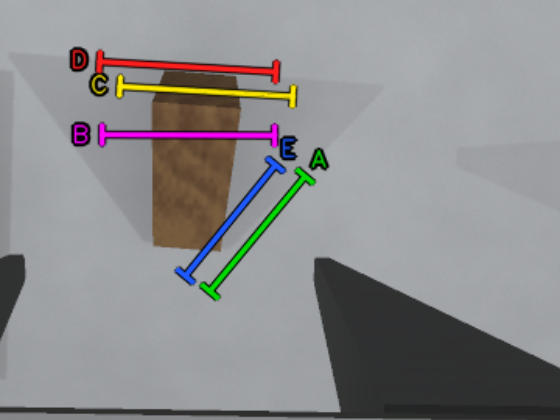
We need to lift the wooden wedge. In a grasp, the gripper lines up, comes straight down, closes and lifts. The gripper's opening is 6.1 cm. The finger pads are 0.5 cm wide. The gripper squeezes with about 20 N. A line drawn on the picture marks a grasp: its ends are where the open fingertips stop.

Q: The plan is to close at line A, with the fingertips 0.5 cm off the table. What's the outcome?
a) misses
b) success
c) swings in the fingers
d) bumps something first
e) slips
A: a
